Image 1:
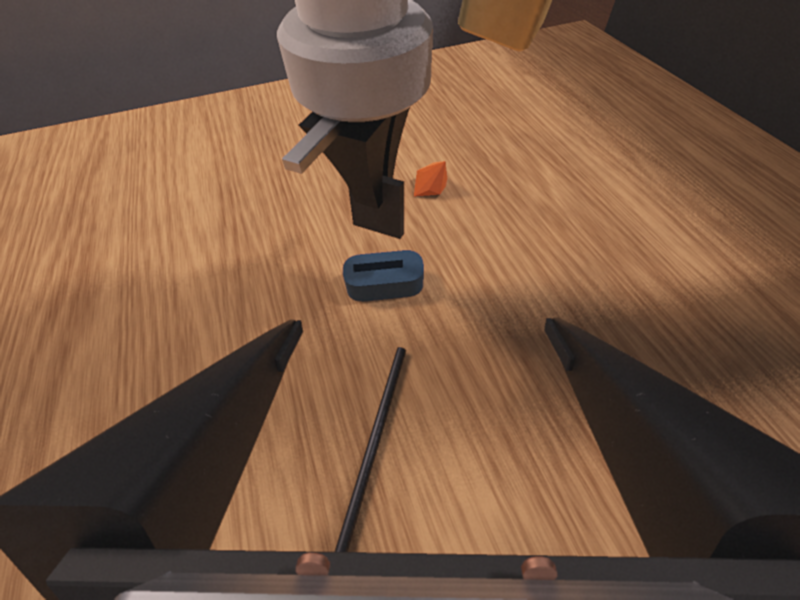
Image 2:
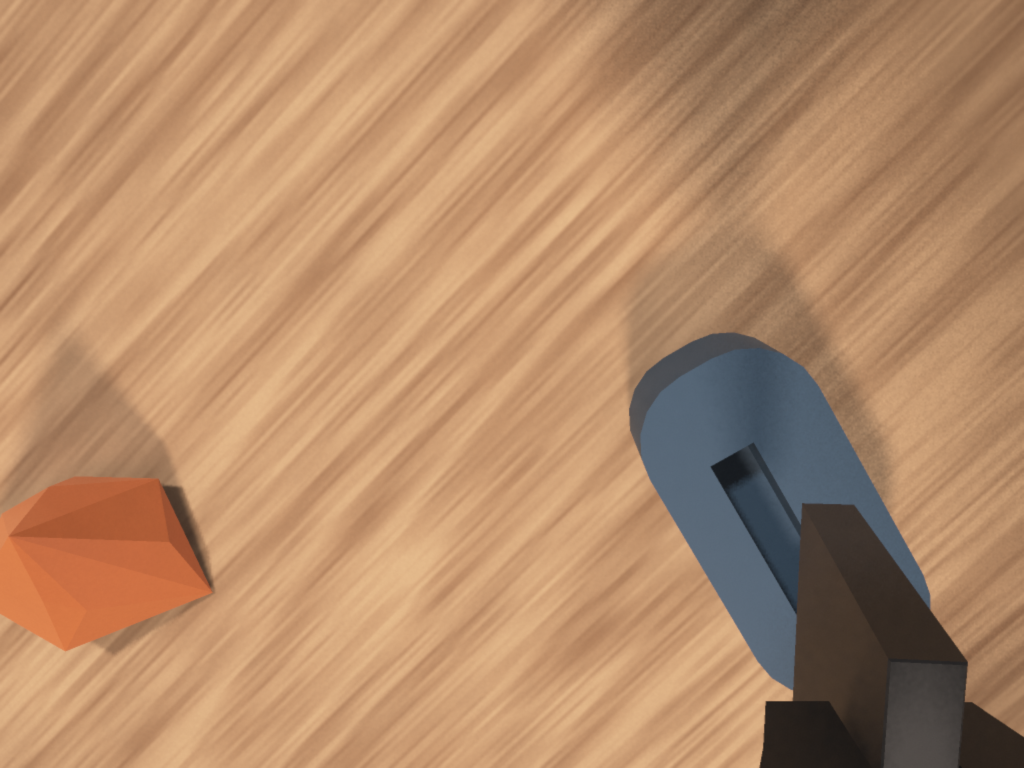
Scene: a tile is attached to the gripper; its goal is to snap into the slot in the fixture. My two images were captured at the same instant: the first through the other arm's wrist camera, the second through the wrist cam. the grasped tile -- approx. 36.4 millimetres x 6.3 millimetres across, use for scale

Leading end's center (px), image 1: (378, 229)
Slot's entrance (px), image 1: (378, 265)
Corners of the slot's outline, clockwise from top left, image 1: (352, 264), (402, 259), (403, 267), (353, 272)
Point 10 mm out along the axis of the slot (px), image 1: (377, 257)
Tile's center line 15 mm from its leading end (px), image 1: (377, 211)
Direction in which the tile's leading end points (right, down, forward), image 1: [-0.01, 0.64, 0.77]
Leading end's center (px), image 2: (820, 639)
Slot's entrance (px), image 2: (787, 551)
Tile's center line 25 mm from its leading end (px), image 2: (867, 750)
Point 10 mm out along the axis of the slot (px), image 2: (804, 574)
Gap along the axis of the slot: 34.3 mm
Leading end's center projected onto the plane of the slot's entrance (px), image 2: (759, 546)
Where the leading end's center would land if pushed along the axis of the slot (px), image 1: (381, 261)
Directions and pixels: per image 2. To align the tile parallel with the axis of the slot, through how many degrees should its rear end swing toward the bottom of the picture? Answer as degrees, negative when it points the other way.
-1
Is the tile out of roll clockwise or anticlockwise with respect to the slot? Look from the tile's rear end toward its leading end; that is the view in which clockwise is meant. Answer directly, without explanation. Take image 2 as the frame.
Clockwise
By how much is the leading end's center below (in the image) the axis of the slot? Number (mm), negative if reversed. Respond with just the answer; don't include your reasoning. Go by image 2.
-0.8
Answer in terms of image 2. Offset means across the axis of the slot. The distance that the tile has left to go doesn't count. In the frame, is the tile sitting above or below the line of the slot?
Above
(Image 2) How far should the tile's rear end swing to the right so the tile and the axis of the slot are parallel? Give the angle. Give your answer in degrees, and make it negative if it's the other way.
5
